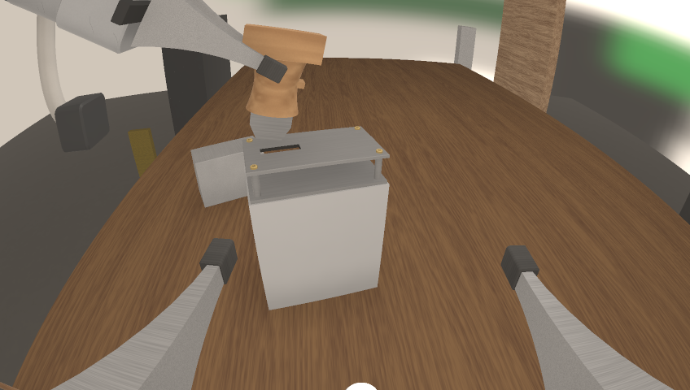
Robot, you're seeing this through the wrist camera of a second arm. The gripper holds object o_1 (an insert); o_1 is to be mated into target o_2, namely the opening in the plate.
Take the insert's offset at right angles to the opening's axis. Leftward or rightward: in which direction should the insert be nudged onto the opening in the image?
Rightward

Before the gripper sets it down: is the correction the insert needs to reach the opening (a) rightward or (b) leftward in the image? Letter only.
a

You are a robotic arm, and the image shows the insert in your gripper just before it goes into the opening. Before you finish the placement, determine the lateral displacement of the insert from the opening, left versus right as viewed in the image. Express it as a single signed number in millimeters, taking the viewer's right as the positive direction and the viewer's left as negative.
-7.6 mm

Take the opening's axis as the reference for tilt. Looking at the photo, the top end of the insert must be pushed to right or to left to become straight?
left

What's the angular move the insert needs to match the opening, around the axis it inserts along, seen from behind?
4.8 degrees counterclockwise
